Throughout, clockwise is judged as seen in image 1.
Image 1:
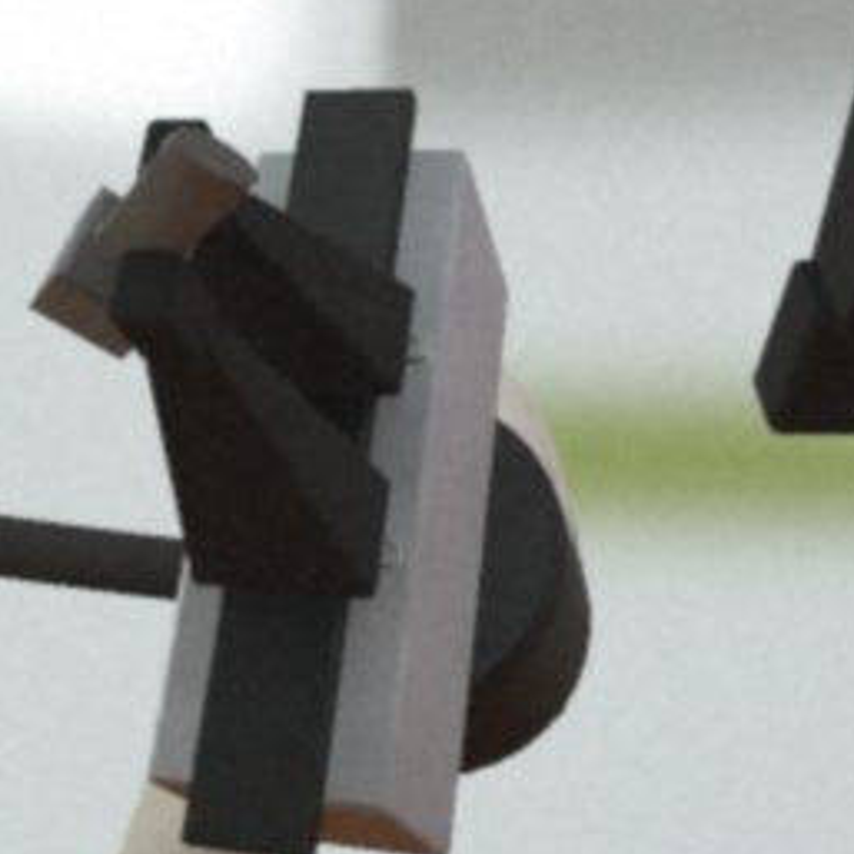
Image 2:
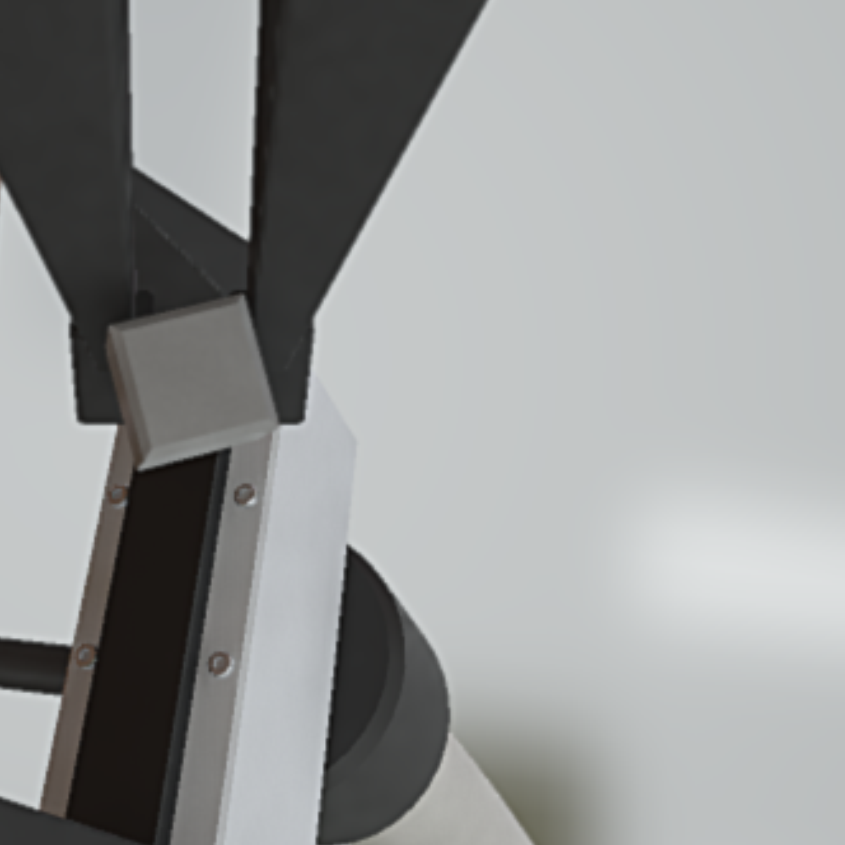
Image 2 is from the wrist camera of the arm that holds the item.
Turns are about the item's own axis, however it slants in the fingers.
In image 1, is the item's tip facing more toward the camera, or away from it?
Toward

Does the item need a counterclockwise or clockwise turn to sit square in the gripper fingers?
Counterclockwise
